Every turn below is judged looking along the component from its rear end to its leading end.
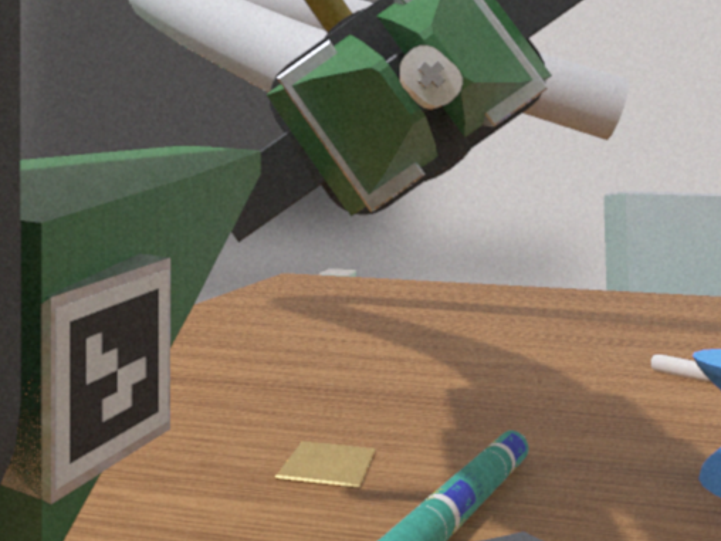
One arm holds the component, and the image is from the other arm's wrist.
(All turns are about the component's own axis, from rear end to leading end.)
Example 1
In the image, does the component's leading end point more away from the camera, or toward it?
Toward
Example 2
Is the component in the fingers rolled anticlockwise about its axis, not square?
No
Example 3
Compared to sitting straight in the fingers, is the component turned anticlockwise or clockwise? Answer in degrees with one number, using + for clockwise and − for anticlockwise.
+12
